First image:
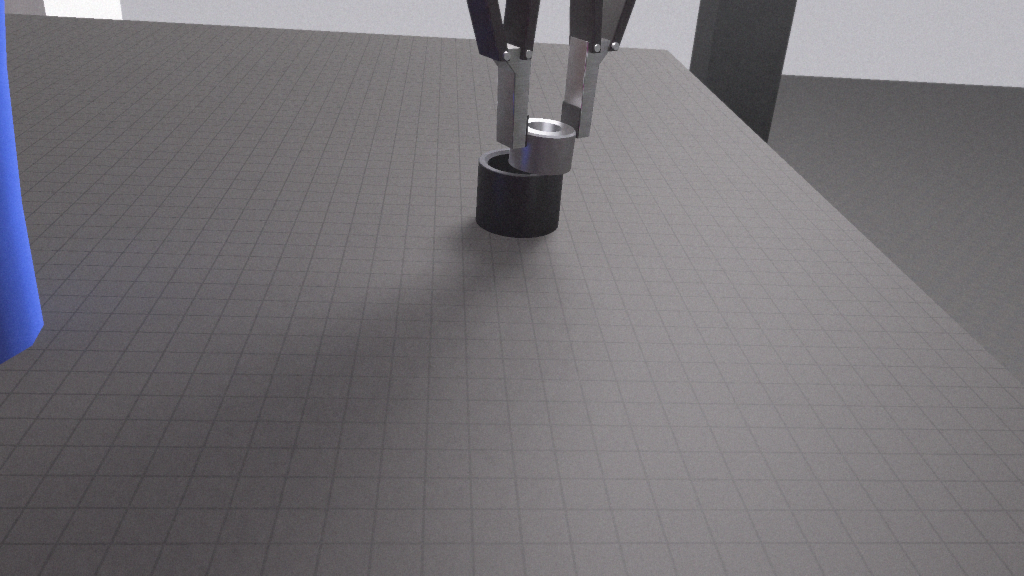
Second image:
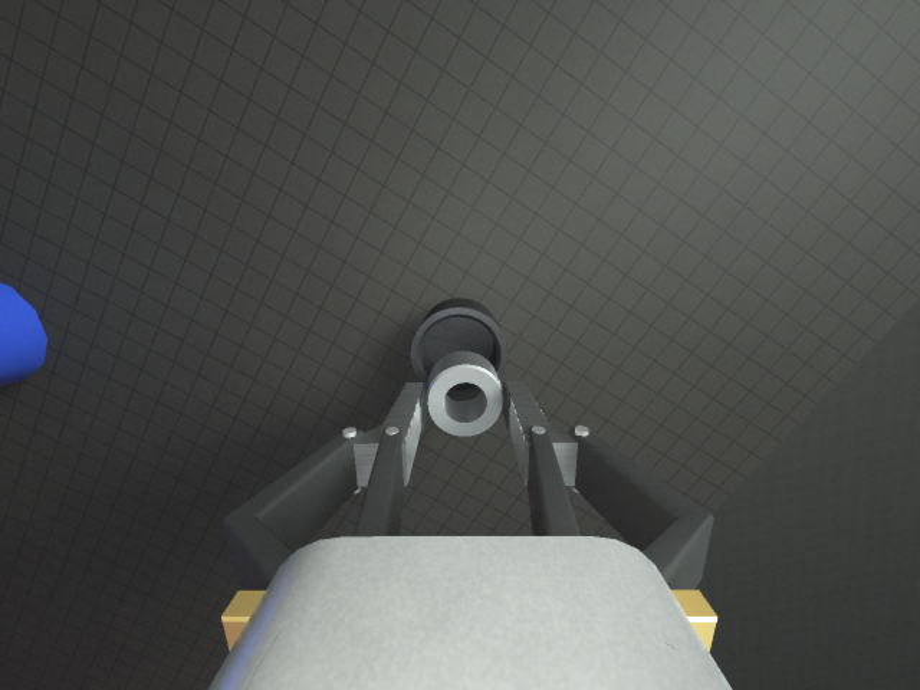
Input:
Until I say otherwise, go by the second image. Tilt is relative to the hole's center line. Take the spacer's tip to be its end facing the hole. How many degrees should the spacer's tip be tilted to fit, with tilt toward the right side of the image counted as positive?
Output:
2.7°

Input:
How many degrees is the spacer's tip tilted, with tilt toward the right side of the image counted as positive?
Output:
-2.7°

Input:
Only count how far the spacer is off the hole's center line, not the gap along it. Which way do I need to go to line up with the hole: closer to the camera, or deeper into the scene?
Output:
Closer to the camera.

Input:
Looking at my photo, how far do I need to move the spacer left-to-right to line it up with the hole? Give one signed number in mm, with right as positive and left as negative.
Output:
-3 mm

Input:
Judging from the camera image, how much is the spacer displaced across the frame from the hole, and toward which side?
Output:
3 mm toward the right
